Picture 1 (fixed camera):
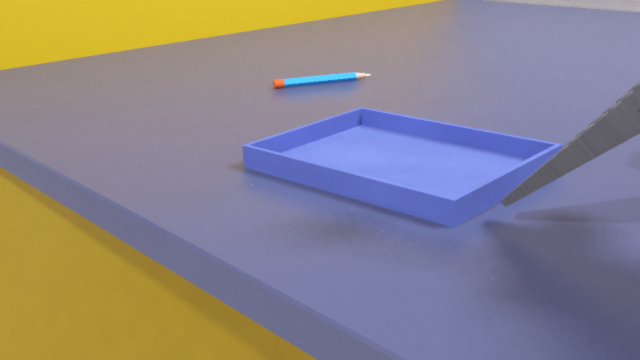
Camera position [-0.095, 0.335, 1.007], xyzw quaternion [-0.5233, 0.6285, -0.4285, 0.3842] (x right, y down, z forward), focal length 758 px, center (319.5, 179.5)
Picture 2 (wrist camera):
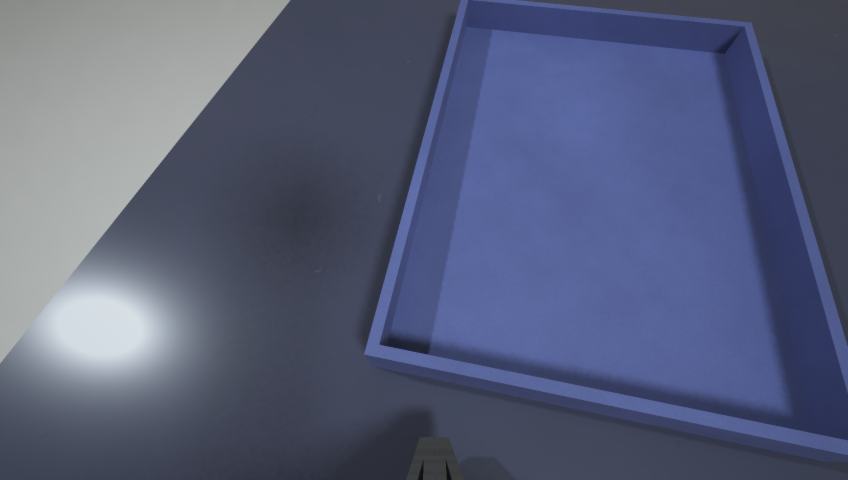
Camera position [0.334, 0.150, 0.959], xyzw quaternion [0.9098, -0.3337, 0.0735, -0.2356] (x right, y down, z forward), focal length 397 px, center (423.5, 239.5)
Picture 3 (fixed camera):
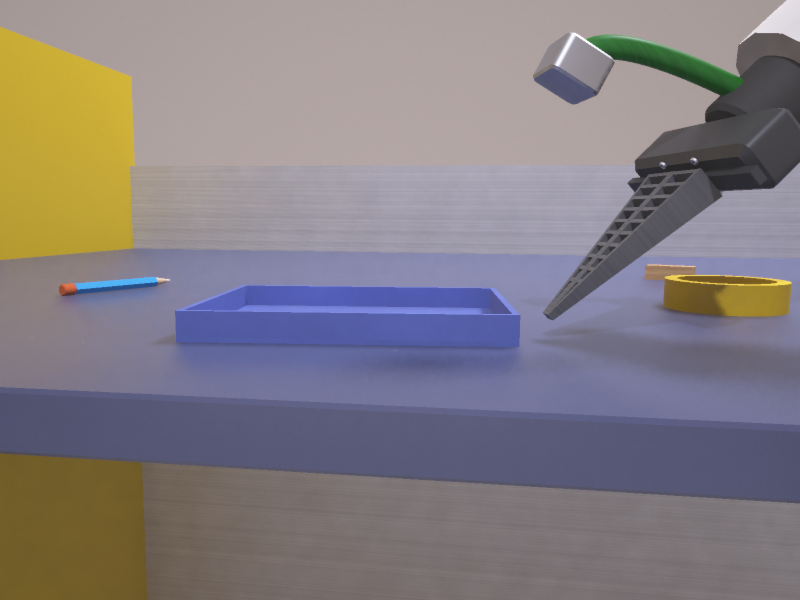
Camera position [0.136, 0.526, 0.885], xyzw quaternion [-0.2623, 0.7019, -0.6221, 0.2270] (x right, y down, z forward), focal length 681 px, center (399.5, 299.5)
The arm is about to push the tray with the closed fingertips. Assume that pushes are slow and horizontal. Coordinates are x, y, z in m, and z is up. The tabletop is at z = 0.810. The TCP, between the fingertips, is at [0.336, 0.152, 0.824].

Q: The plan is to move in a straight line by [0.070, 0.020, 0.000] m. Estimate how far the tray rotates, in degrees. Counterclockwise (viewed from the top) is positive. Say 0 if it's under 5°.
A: 0

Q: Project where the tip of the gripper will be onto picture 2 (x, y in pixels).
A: [542, 261]

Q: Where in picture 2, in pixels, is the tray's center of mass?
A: [590, 171]

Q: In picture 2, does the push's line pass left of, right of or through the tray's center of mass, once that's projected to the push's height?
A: Through it

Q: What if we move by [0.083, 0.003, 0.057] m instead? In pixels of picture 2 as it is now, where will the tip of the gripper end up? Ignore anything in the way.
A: [690, 178]
